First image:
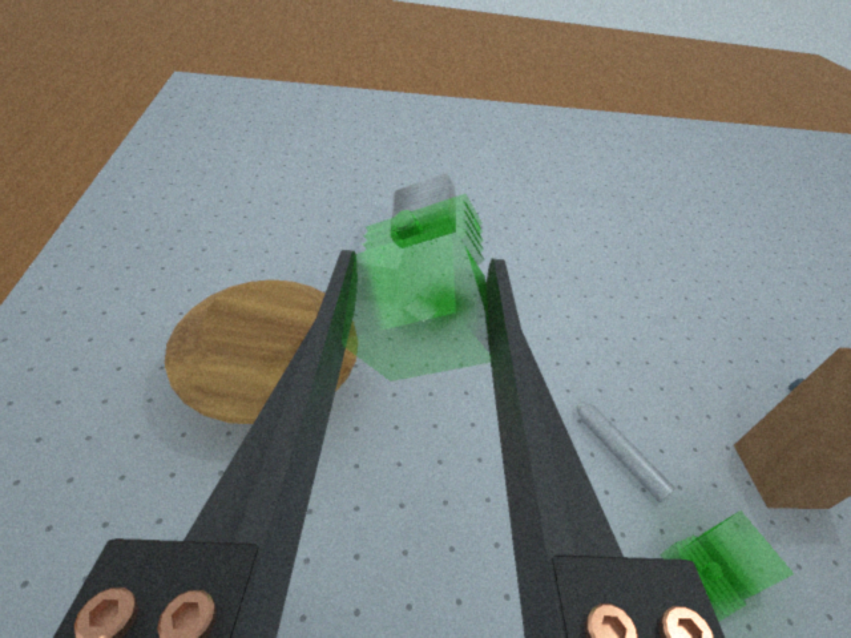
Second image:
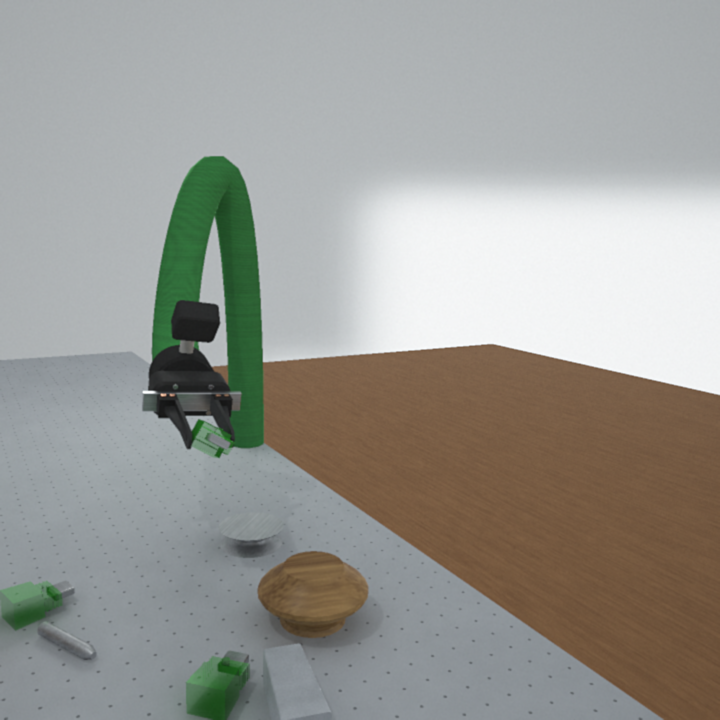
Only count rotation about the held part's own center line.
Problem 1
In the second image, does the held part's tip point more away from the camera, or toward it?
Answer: toward
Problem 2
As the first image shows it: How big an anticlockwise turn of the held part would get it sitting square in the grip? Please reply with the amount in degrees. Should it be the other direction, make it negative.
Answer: -28.5
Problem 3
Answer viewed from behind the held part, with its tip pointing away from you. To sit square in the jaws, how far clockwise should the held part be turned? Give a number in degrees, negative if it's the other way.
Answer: +28.5
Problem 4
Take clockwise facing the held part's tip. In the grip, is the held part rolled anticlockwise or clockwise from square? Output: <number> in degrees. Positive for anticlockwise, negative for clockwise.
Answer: -28.5
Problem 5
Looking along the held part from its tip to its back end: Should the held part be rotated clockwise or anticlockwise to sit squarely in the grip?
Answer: anticlockwise
